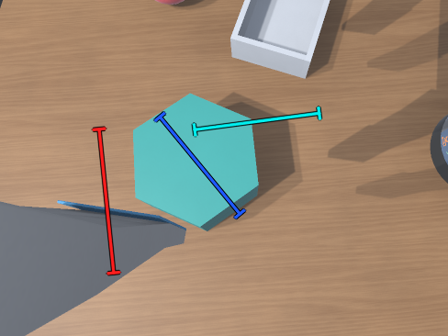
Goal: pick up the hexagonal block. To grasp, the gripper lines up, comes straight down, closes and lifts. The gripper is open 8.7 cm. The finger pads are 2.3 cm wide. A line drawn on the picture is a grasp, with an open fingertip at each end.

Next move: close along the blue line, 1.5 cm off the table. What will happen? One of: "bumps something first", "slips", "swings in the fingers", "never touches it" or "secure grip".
secure grip
